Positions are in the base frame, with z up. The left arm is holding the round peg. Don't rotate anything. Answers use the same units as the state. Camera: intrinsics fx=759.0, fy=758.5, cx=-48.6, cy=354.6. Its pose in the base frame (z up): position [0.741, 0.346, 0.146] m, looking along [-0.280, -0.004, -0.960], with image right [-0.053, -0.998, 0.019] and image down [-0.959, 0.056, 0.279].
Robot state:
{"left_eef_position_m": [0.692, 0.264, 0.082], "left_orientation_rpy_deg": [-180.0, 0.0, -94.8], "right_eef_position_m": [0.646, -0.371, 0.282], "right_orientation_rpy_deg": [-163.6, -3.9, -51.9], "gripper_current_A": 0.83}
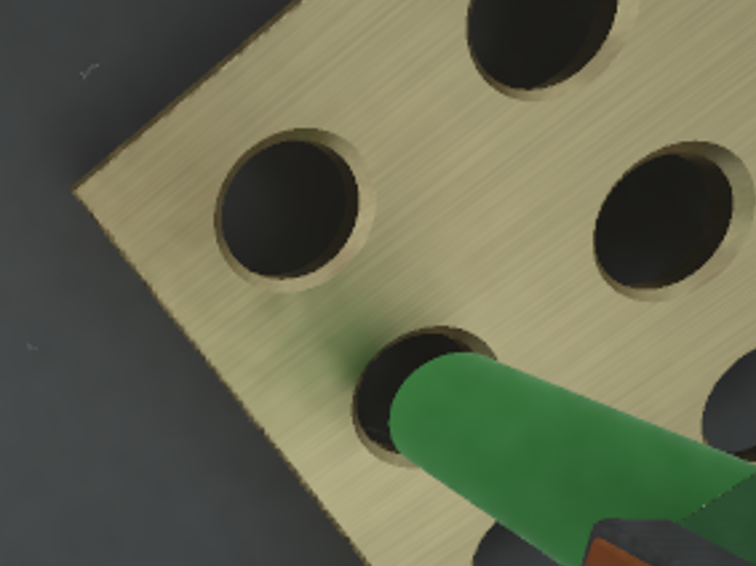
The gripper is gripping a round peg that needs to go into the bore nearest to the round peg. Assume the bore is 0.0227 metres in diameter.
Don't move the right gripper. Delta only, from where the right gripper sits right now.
[0.000, 0.000, 0.000]

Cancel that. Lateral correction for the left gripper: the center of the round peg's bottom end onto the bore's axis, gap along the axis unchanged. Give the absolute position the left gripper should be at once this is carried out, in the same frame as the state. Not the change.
[0.692, 0.264, 0.082]
